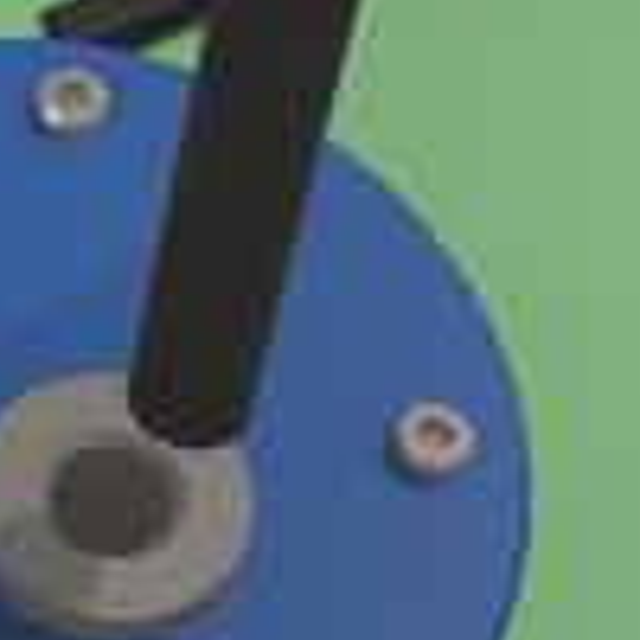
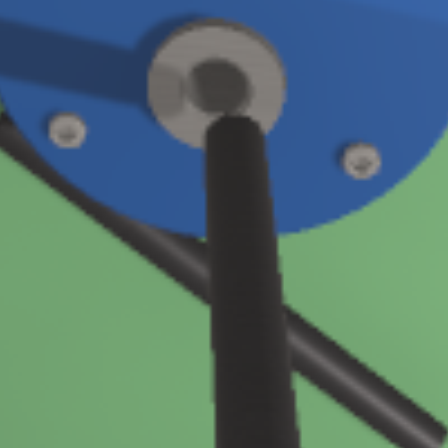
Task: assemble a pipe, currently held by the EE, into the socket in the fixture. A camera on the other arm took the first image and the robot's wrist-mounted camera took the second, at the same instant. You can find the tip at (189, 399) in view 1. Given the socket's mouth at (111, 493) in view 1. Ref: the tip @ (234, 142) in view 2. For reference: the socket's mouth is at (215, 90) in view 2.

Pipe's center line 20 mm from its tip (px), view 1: (234, 213)
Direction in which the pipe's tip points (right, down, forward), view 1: [-0.08, 0.70, 0.71]
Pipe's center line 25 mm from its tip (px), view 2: (240, 220)
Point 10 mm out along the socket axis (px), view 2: (209, 119)
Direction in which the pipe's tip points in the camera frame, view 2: [-0.05, -0.49, 0.87]
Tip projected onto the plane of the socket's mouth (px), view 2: (240, 106)
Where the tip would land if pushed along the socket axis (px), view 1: (172, 485)

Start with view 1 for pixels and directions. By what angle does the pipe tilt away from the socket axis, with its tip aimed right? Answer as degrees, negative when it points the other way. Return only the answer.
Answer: -2

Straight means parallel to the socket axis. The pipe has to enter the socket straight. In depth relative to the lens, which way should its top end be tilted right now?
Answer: Toward the lens

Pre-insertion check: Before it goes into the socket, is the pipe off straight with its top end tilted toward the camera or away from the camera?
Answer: Its top end is tilted 7° away from the camera.

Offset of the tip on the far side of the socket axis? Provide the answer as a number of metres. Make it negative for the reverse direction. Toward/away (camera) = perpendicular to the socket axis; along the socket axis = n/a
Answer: 0.0018

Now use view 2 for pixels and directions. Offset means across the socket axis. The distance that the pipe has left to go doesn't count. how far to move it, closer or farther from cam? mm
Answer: closer, 1.8 mm

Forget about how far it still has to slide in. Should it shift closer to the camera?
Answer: Yes
